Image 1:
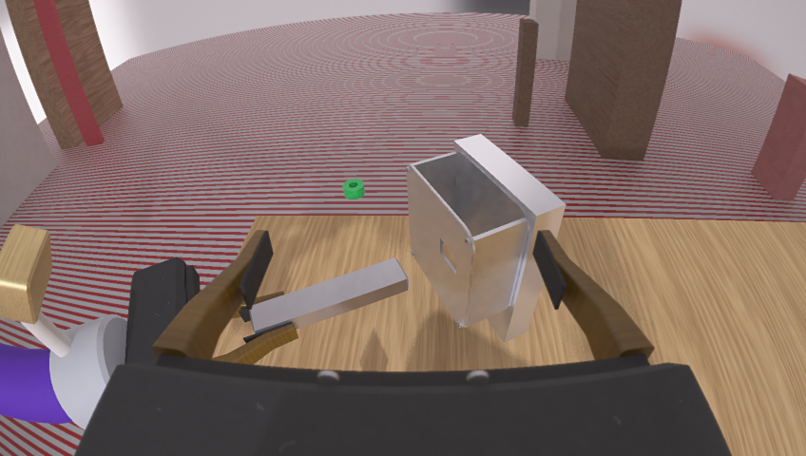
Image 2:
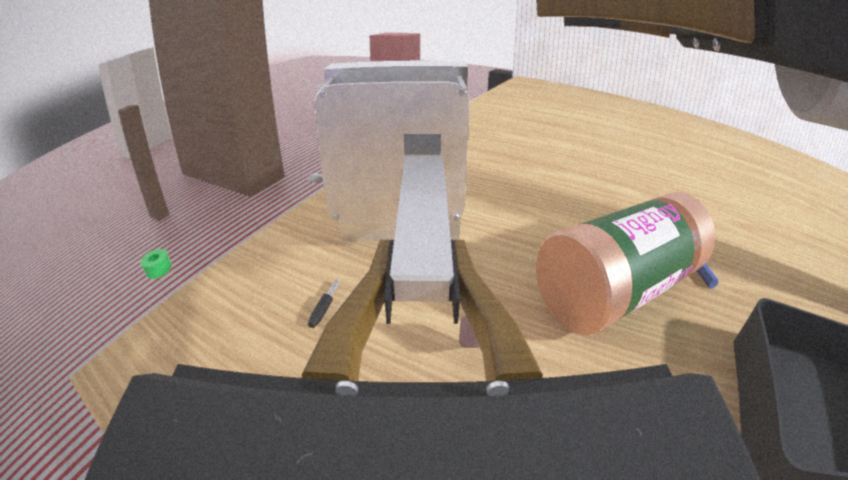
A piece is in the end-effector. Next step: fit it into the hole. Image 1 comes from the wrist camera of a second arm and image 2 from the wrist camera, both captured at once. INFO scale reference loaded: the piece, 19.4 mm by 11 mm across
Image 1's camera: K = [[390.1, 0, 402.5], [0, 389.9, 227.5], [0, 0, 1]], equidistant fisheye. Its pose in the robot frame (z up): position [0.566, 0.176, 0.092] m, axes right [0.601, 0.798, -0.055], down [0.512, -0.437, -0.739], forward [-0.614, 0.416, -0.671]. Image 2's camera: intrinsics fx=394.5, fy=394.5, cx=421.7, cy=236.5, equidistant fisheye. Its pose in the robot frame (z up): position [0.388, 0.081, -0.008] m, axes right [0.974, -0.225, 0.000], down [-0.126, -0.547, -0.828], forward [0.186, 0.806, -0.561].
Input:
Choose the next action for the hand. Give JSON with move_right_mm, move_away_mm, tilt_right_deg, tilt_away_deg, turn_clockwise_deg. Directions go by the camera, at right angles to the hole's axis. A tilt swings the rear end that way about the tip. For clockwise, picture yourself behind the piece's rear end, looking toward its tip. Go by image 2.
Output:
{"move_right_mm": -0.8, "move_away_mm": 0.7, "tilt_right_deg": 1, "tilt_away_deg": 0, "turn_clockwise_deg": 0}
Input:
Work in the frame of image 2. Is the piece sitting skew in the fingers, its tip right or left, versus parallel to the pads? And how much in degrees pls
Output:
right, 1°
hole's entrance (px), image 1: [448, 256]
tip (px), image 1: [403, 273]
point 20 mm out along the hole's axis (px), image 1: [420, 266]
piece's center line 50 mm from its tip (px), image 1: [326, 299]
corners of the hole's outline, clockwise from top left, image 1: [440, 237], [456, 259], [455, 274], [440, 252]
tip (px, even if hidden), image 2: [423, 165]
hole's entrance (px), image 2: [422, 144]
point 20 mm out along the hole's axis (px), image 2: [422, 157]
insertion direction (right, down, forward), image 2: [0.00, -0.56, 0.83]
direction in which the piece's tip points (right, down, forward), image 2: [0.01, -0.56, 0.83]
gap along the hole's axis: 32.3 mm
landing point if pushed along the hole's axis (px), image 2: [423, 143]
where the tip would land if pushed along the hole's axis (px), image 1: [448, 256]
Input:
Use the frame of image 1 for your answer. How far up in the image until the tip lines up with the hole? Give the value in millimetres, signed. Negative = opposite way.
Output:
0.2
